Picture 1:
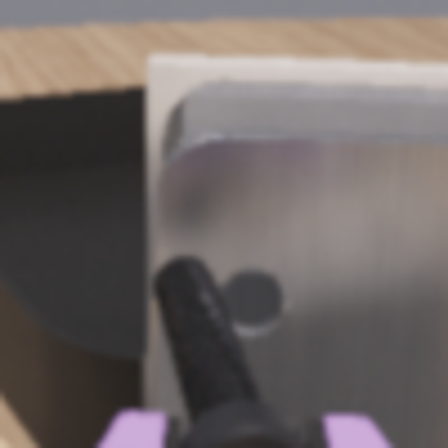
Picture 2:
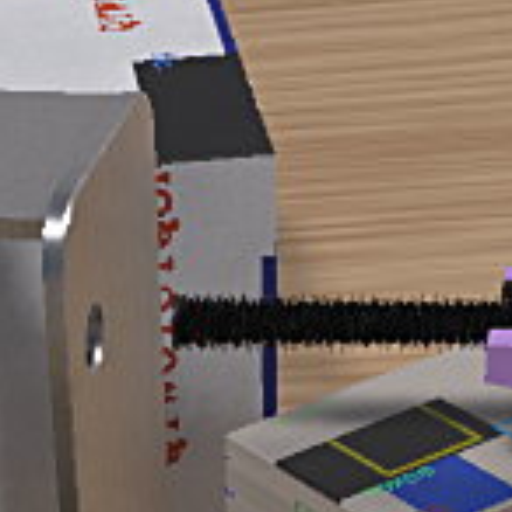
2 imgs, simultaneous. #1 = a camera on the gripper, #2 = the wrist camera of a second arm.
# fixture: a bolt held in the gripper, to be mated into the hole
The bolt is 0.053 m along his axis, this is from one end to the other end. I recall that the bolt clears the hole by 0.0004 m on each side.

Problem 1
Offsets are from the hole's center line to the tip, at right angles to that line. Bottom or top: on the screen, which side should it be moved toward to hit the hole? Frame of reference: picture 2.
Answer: bottom

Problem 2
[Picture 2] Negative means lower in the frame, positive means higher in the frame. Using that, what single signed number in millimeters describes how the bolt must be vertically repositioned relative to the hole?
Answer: -3 mm

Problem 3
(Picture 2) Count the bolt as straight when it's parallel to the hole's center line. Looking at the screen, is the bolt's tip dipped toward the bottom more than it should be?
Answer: Yes

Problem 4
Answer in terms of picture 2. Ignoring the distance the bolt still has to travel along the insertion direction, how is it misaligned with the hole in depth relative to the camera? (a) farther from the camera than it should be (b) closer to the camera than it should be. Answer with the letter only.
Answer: b

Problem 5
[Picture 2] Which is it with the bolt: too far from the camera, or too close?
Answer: Too close to the camera, 12 mm.

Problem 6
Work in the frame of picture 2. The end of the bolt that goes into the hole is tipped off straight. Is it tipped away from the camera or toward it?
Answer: toward

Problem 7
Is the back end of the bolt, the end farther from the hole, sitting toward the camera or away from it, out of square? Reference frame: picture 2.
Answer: Away from it
